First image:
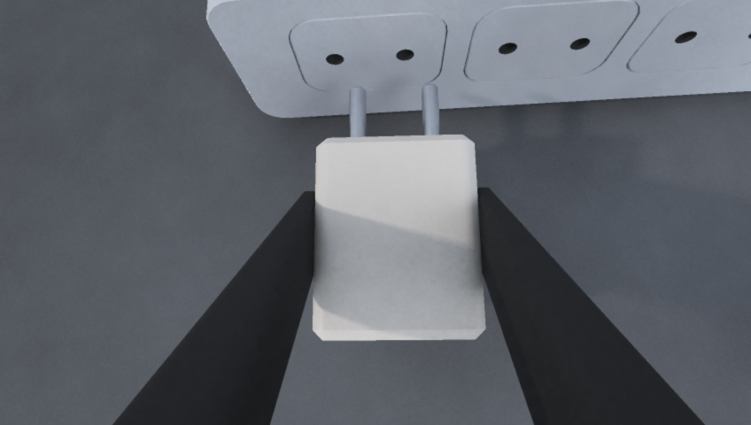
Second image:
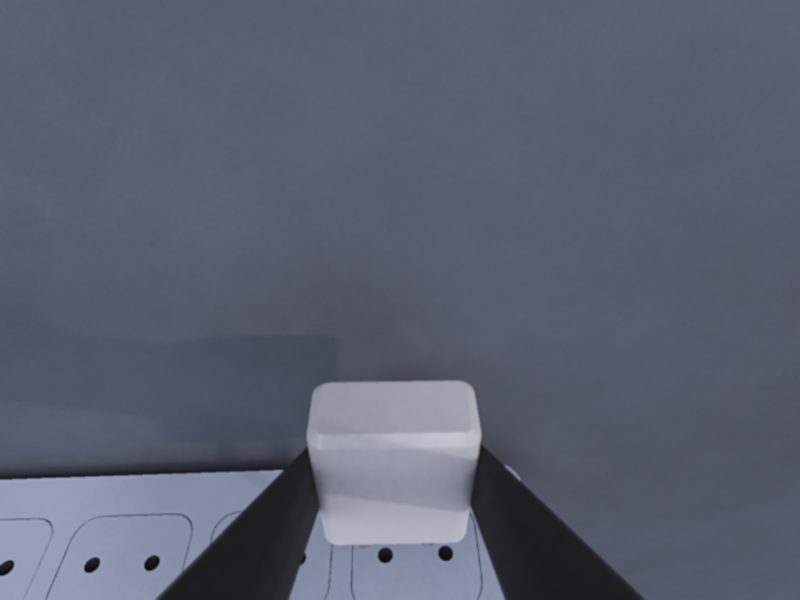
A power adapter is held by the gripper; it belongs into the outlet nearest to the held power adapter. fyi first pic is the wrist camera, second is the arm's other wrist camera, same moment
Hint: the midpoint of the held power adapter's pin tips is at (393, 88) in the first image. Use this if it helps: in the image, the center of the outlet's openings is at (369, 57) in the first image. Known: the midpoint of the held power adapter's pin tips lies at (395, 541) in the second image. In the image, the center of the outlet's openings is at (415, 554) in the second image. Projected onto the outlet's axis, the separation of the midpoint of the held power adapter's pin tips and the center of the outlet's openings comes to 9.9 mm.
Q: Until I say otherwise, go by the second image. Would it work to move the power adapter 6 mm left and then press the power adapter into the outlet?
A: No. That move goes the wrong way. Swing the power adapter's tail end 4 deg to the near side, pivoting on its tip. Move the power adapter 6 mm right. Then slide it straight in.
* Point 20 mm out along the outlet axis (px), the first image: (372, 124)
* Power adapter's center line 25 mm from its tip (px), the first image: (395, 179)
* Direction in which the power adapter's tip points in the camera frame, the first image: [-0.01, -0.98, 0.22]
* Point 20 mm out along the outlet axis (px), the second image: (414, 526)
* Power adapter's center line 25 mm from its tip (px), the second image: (394, 497)
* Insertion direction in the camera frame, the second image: [0.03, 0.73, 0.69]
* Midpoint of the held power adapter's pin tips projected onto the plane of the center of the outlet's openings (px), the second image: (396, 554)
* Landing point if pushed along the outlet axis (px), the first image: (391, 56)
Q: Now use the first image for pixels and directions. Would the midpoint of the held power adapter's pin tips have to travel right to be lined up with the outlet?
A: No
